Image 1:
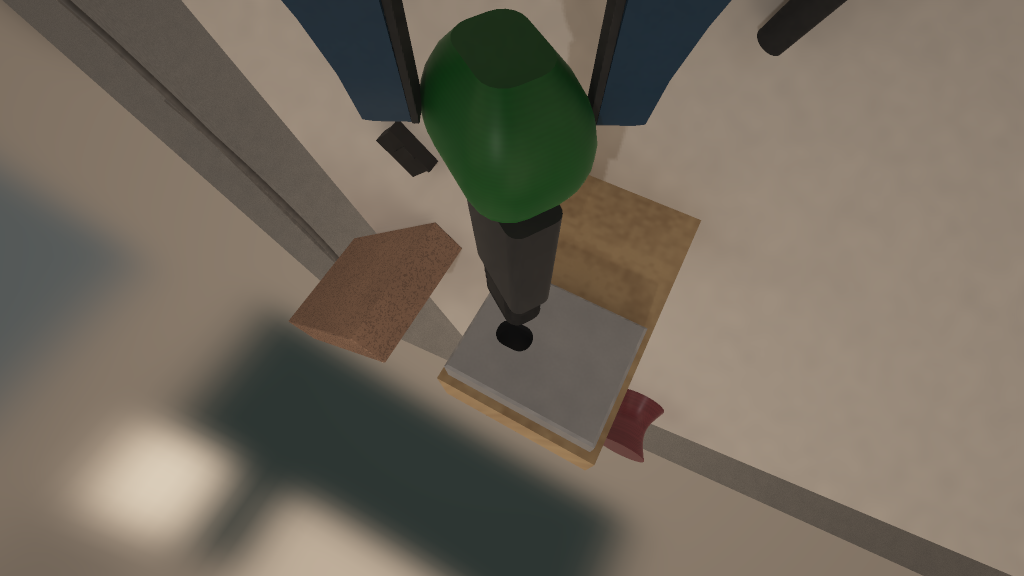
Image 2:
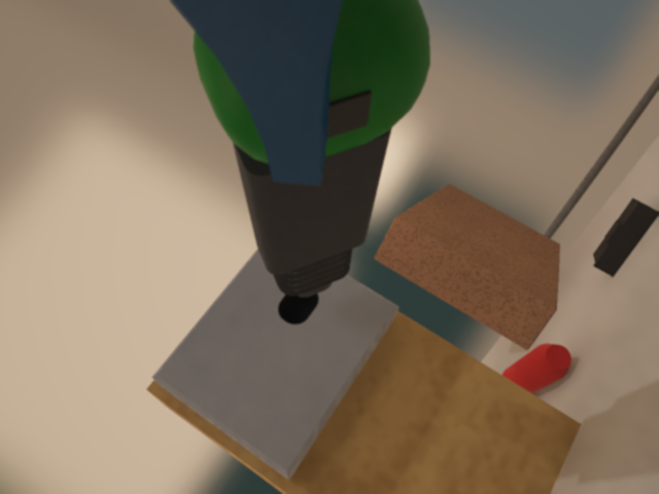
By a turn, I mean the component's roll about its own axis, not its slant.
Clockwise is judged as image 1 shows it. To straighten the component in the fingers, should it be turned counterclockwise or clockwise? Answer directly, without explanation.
Clockwise
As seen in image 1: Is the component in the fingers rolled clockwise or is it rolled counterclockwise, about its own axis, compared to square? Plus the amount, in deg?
Counterclockwise, 29°
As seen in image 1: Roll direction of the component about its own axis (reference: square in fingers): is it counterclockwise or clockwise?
Counterclockwise
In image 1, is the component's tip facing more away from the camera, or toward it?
Away
